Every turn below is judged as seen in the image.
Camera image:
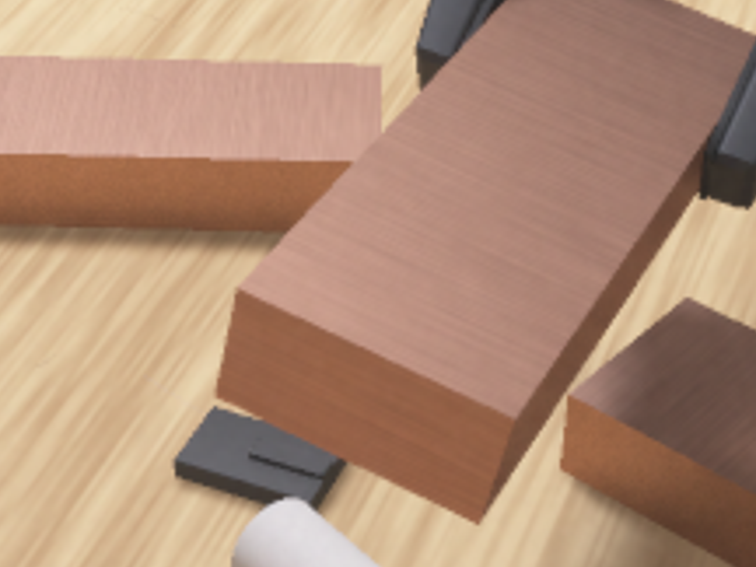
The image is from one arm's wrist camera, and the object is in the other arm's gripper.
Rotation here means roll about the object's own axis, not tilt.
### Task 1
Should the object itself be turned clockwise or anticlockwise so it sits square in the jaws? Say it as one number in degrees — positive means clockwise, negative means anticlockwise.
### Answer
-4
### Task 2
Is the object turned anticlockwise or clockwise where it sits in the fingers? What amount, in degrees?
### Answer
4° clockwise
